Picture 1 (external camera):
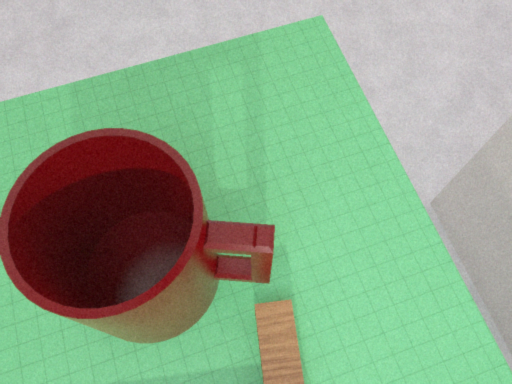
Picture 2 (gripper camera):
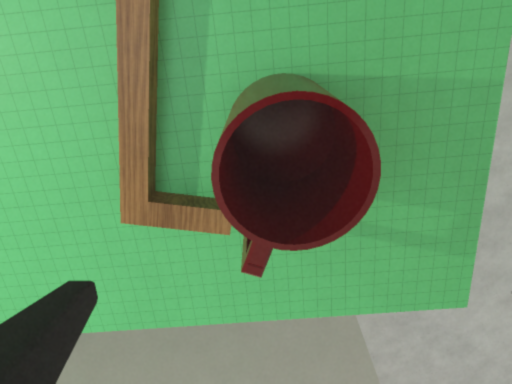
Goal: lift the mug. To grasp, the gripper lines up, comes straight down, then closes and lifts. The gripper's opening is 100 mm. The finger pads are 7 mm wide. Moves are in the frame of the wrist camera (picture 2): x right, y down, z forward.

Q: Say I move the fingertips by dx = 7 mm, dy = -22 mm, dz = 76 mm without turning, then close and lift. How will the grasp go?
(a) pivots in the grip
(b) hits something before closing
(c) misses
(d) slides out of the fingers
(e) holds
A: c

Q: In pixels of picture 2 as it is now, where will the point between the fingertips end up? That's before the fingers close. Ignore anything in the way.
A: (298, 194)

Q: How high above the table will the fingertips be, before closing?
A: 94 mm

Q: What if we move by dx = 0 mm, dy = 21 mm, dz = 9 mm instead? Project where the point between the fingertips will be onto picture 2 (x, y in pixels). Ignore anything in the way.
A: (299, 356)

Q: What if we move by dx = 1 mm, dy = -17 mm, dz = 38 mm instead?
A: (292, 210)

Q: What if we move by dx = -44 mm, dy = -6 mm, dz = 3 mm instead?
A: (126, 259)

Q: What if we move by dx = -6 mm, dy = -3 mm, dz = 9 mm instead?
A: (277, 269)

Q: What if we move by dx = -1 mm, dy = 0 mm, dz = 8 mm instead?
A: (296, 279)

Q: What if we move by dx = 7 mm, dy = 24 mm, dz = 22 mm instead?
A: (317, 347)
